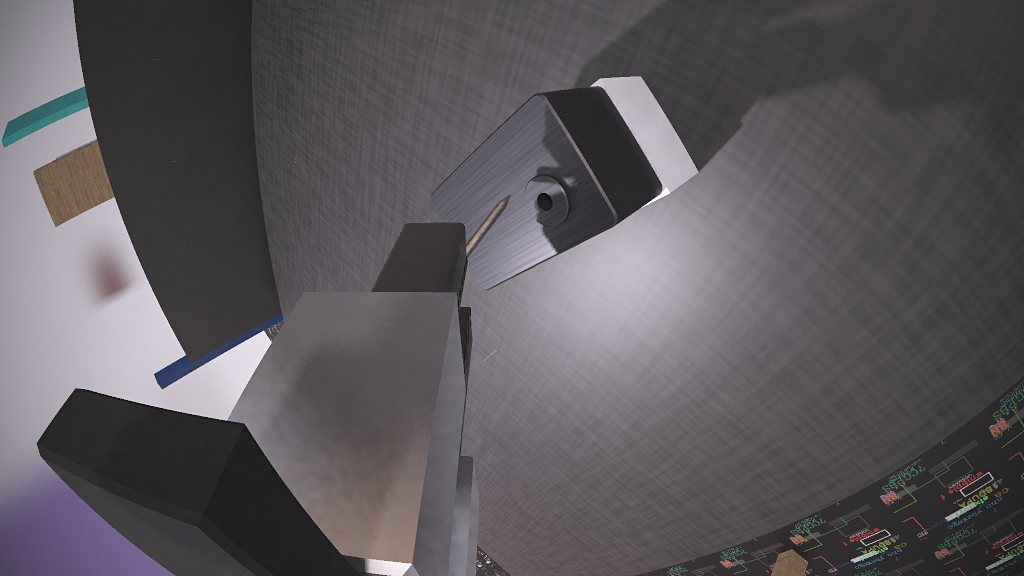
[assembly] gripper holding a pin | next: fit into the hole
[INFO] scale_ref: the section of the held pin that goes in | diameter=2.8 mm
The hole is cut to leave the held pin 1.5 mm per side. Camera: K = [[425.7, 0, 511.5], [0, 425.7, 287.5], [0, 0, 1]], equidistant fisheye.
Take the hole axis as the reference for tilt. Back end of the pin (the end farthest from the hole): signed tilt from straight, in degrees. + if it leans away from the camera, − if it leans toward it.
21°

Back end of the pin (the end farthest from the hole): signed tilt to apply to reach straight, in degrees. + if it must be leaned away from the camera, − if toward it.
-21°

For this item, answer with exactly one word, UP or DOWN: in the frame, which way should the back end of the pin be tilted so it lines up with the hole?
UP

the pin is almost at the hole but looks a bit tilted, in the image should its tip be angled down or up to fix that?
its tip should be angled down.

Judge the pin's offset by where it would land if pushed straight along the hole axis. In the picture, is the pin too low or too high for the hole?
It's too high in the picture.

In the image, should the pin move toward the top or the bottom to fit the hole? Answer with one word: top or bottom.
bottom

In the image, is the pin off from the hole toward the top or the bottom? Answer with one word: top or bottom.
top

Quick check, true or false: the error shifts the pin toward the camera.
False
